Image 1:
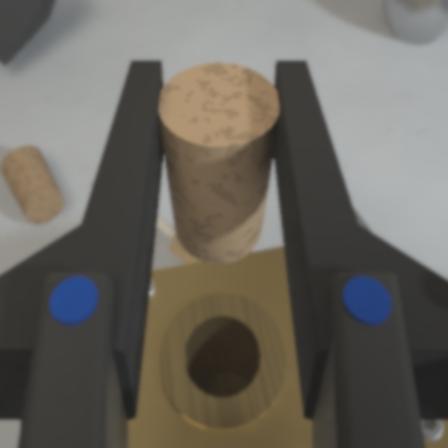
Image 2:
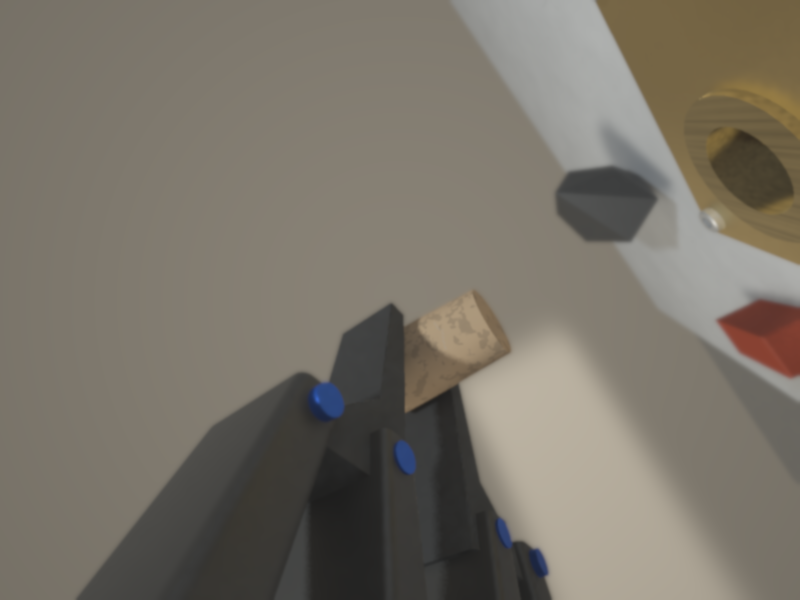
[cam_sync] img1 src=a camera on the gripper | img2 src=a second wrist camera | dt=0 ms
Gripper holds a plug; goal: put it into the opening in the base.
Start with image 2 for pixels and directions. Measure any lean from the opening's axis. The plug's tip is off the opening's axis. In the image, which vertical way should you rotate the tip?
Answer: Up

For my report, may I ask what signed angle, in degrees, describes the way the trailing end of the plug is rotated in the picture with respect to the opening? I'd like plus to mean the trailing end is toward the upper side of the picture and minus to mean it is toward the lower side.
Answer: +2°

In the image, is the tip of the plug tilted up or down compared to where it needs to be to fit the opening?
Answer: down

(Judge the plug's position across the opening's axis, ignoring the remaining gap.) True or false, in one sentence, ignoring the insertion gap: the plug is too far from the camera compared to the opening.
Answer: False, it is not too far from the camera.

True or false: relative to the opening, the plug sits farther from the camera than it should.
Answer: False
